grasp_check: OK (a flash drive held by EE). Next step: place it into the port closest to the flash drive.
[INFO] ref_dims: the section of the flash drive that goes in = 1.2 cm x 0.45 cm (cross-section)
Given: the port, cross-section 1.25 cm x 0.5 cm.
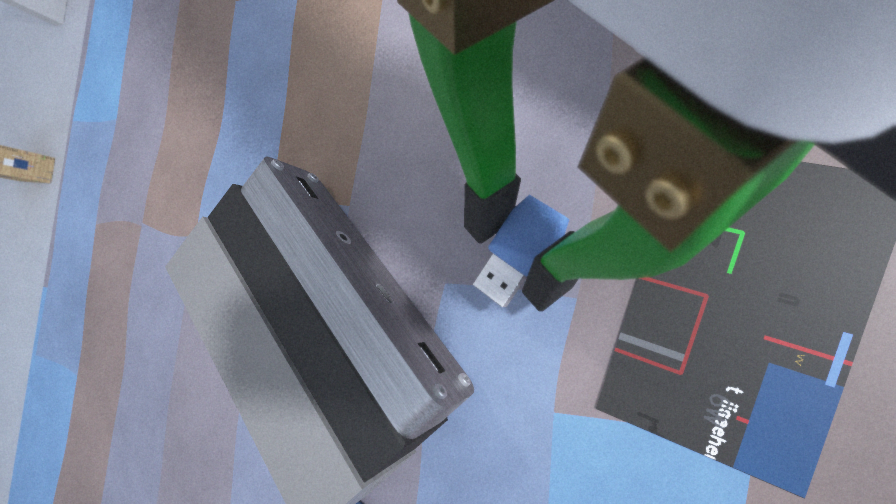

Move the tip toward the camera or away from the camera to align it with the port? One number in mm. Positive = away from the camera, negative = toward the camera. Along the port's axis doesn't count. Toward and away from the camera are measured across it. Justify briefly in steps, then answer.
Tip at (489, 295), port at (431, 357)
Gap along the axis ≈ 29.3 mm
Pushed straight in, it lands at (427, 355)
Its miss has a component of 2.0 px toward the camera
Scale that way ≈ 1.35 px/mm
Offset = 2.0 / 1.35 = 1.5 mm
Answer: 1.5
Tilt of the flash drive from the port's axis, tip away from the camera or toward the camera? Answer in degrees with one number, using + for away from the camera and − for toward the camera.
-3
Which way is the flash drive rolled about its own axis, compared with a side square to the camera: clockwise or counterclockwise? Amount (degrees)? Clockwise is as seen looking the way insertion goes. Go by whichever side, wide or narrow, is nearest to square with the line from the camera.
Clockwise, 16°
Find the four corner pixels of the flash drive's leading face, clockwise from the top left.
(472, 284), (477, 284), (506, 307), (502, 307)
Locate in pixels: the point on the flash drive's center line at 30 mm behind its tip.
(544, 214)
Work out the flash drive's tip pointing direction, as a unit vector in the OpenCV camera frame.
[-0.53, 0.83, 0.17]
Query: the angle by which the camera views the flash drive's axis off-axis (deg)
78°
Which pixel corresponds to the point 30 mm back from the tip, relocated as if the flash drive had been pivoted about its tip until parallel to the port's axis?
(560, 227)
